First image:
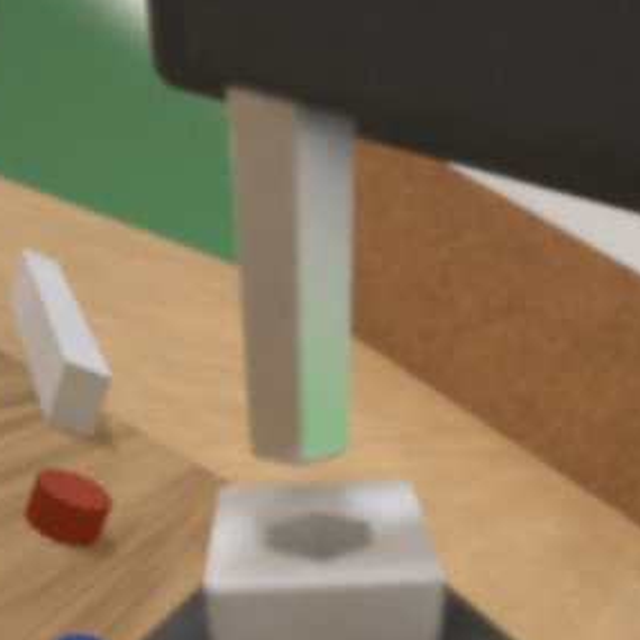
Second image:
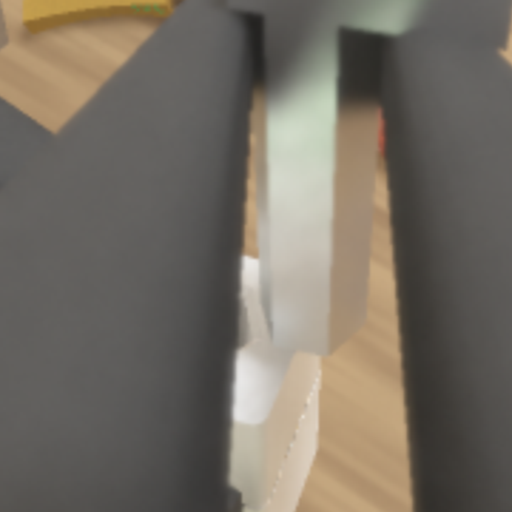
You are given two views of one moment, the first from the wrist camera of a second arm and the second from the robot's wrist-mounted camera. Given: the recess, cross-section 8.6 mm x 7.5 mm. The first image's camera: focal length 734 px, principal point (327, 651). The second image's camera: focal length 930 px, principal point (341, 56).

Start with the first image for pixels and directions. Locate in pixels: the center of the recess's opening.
(319, 527)
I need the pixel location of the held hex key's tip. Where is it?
(297, 448)
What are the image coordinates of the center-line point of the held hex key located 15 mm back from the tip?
(292, 223)
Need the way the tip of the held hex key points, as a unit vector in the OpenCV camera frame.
[0.00, 0.82, 0.58]
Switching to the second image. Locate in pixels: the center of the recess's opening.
(201, 319)
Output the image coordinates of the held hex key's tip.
(312, 316)
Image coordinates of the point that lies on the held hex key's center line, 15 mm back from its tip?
(314, 174)
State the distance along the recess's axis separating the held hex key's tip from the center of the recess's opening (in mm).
2.4
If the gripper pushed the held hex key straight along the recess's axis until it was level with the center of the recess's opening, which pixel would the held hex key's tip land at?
(311, 337)
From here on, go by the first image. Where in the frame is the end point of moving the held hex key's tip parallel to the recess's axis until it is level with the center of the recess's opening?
(298, 479)
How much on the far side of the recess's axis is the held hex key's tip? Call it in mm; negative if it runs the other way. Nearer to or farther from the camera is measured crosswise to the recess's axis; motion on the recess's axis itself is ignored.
+8.8
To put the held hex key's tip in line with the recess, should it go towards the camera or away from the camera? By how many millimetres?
8.8 mm towards
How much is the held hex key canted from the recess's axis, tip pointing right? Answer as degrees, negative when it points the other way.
-1
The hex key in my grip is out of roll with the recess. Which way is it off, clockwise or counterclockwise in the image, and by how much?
Counterclockwise, by 4°.
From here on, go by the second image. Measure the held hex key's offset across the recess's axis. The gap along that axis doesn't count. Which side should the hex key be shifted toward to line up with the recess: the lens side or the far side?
the far side
